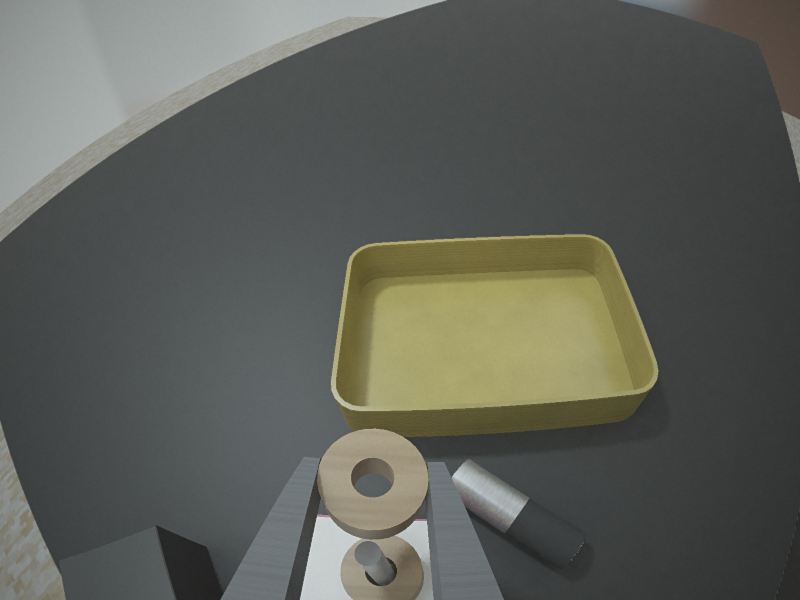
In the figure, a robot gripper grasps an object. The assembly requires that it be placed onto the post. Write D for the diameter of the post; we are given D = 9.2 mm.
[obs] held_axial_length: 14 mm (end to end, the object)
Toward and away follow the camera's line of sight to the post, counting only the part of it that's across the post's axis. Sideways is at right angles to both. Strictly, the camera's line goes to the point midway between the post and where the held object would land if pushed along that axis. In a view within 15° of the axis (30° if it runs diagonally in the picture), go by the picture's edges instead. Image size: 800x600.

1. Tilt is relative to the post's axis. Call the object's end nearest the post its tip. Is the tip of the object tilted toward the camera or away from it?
away
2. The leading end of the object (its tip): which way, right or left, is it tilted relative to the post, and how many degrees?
Left, 5°
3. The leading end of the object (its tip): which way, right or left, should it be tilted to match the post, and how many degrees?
Right, 5°
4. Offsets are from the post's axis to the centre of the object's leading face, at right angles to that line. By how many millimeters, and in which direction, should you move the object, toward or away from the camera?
14.7 mm toward the camera
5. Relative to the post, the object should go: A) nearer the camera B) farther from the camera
A
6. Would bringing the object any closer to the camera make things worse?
No
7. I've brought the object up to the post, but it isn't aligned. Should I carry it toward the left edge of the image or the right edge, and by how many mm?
The left edge, 11.5 mm
